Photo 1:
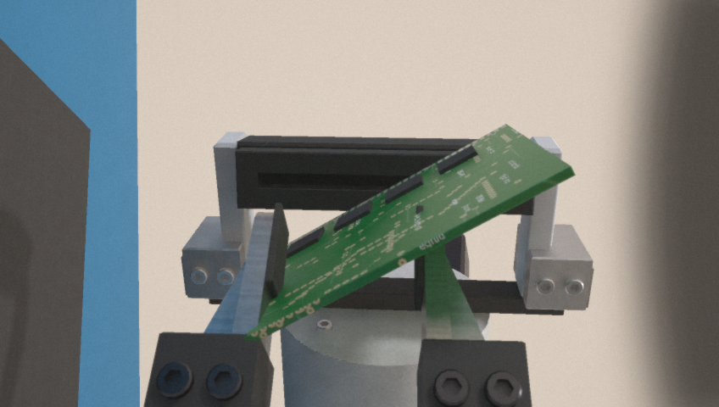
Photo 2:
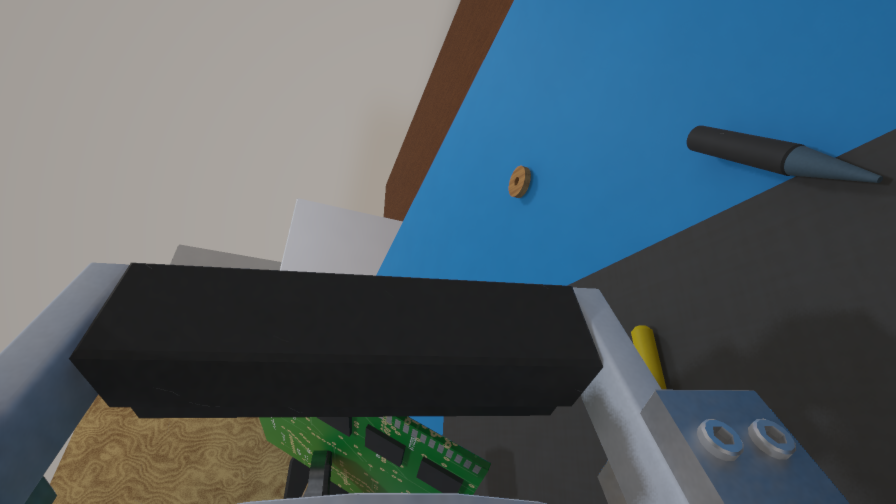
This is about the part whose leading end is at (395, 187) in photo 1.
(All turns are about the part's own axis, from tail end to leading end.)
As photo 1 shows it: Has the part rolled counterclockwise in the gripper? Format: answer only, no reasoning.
yes

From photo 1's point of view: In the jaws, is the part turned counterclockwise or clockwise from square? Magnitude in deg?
counterclockwise, 30 degrees

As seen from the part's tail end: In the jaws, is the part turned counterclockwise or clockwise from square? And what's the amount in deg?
counterclockwise, 30 degrees

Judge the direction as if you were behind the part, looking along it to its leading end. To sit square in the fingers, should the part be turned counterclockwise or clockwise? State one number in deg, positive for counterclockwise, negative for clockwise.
-30
